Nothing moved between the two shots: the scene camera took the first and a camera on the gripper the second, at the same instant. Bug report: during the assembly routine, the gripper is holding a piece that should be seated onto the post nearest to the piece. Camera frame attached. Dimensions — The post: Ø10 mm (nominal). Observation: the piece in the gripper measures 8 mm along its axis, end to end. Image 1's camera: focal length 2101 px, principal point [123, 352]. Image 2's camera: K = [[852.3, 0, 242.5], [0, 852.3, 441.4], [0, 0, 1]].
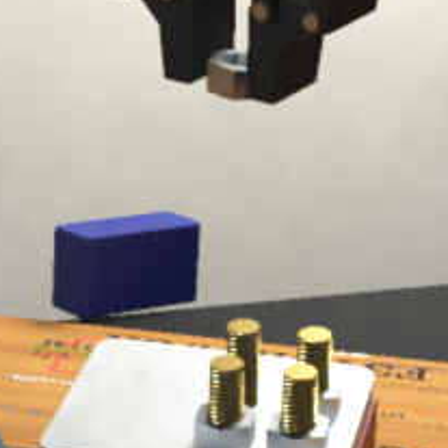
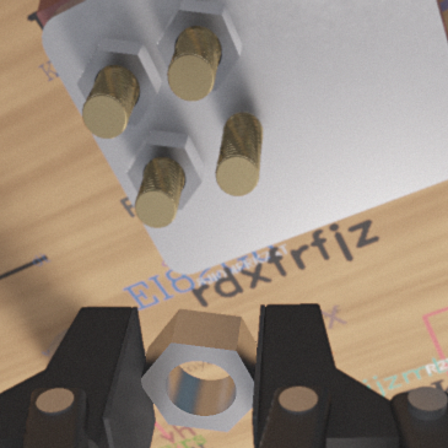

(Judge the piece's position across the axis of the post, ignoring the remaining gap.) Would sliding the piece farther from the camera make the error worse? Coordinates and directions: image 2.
No

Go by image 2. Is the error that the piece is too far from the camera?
No
